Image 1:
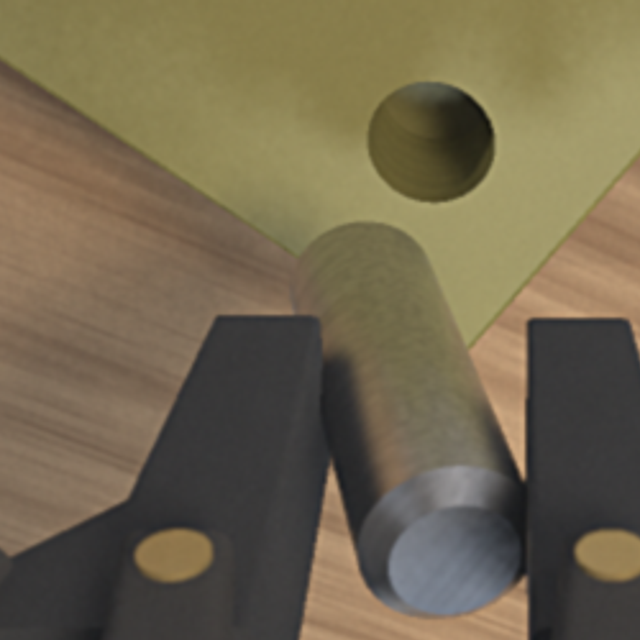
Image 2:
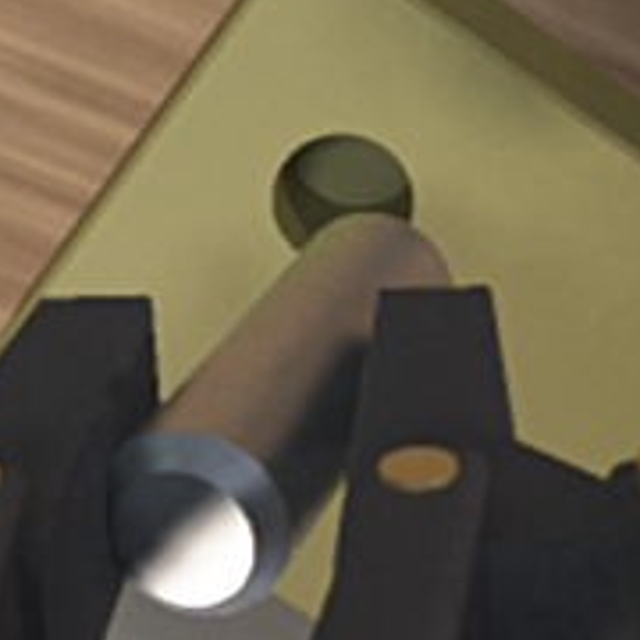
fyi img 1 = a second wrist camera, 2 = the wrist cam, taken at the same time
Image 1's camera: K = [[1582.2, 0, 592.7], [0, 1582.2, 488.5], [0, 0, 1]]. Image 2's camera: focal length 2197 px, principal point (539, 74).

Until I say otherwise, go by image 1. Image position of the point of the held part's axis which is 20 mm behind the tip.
(394, 382)
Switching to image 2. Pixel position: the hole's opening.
(342, 201)
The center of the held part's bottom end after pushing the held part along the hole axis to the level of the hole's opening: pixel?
(400, 176)
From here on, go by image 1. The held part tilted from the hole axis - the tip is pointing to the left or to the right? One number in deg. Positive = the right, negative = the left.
-12.8
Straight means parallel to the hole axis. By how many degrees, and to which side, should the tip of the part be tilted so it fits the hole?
12.8° to the right
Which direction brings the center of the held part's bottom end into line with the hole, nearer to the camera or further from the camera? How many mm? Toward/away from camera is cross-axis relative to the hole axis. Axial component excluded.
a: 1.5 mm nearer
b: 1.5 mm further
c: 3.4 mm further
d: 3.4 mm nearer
d
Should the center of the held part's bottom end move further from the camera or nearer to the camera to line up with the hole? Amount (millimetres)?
Nearer, 3.4 mm
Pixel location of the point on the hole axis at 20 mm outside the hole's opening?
(423, 221)
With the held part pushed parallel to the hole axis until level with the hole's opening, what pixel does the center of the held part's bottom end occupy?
(379, 164)
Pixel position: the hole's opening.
(431, 143)
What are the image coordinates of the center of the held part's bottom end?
(359, 279)
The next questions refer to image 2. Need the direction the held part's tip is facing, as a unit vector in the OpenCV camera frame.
[0.22, -0.28, 0.94]
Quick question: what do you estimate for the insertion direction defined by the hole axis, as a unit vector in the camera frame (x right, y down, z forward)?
[-0.01, -0.28, 0.96]
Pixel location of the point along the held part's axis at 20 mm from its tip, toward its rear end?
(308, 376)
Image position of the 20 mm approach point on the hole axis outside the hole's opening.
(324, 276)
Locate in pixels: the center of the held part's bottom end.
(383, 280)
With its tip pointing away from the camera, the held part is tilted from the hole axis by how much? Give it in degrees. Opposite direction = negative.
-3.3
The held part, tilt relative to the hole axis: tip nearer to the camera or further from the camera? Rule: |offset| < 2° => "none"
Nearer
